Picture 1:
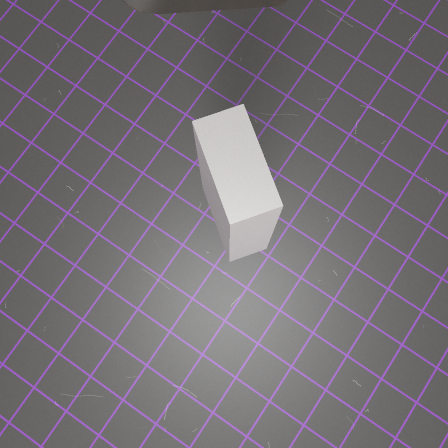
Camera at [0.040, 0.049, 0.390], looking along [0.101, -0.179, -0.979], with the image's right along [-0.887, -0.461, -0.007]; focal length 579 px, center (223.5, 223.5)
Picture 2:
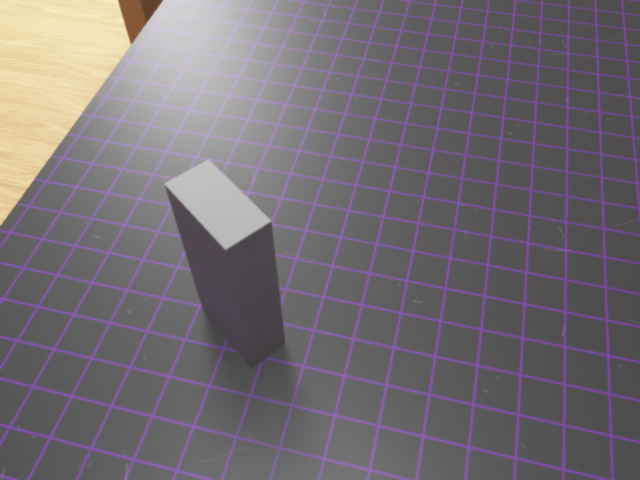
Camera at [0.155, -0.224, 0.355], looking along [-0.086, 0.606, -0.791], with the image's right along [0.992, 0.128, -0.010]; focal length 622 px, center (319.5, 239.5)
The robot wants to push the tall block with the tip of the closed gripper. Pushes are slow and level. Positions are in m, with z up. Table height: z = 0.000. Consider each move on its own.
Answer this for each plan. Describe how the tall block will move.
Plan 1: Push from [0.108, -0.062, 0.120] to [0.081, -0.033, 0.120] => It starts to tip over.
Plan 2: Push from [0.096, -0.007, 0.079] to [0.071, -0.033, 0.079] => It starts to tip over.
